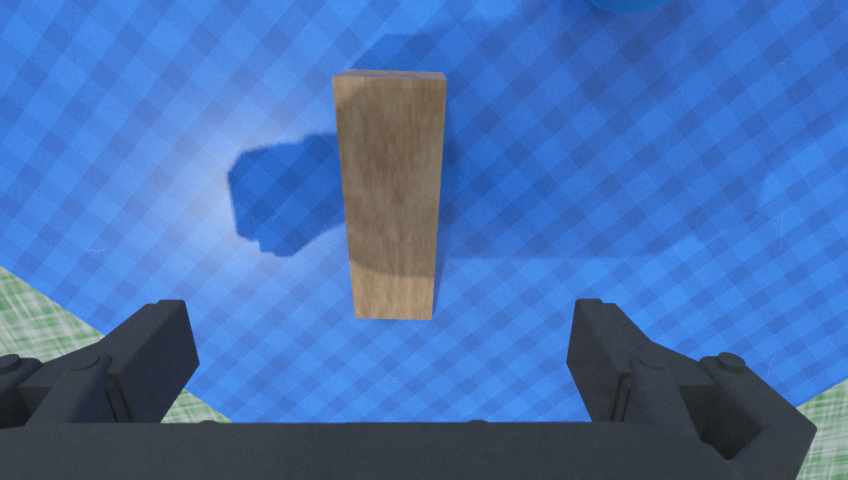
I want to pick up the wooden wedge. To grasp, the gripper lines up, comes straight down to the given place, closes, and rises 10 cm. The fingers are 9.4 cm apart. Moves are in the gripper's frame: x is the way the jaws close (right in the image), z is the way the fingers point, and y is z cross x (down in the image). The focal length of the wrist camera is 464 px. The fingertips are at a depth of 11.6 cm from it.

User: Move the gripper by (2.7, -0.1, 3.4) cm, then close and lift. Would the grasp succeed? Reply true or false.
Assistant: false

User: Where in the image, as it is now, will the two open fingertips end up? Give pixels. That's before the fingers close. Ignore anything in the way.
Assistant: (327, 268) and (625, 267)

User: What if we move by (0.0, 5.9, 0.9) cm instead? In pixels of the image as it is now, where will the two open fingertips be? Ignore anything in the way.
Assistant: (242, 471) and (538, 470)

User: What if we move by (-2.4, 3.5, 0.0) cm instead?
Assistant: (132, 436) and (468, 435)
